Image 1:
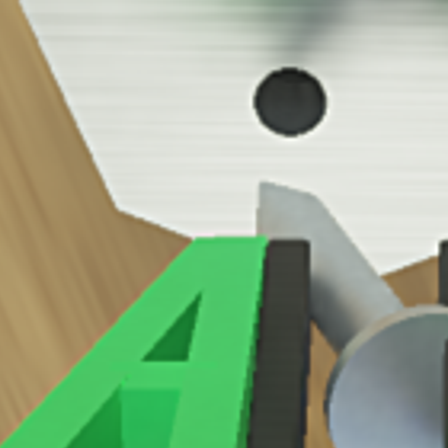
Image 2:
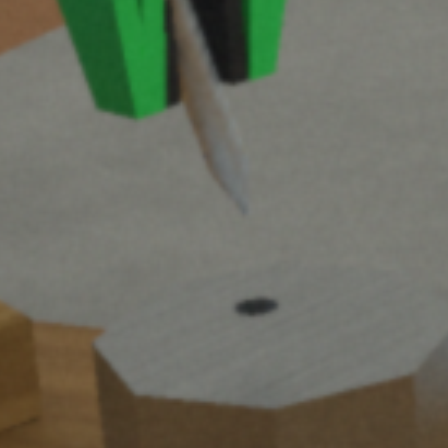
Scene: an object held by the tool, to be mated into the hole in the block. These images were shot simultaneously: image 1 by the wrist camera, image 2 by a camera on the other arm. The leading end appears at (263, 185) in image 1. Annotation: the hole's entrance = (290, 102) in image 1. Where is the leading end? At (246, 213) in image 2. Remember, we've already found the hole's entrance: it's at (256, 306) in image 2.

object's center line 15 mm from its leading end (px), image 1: (335, 283)
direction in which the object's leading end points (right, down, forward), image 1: [-0.30, -0.35, 0.89]
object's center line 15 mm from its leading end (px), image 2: (202, 96)
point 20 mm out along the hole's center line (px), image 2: (240, 129)
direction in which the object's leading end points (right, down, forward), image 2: [0.21, 0.81, 0.54]
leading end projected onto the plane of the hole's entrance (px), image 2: (254, 299)
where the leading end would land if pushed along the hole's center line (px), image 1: (269, 127)

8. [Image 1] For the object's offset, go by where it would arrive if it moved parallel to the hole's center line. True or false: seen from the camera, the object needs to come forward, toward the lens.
True

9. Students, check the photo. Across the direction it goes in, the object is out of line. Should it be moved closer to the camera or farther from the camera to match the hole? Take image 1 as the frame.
Closer

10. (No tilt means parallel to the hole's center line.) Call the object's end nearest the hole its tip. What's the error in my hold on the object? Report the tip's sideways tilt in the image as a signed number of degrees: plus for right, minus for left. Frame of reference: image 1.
-17°

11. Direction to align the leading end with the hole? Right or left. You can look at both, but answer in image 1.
right

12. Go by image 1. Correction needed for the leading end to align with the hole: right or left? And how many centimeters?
0.11 cm right

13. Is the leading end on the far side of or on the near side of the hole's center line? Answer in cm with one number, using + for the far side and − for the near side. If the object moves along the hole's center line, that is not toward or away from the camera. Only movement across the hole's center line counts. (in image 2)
0.21
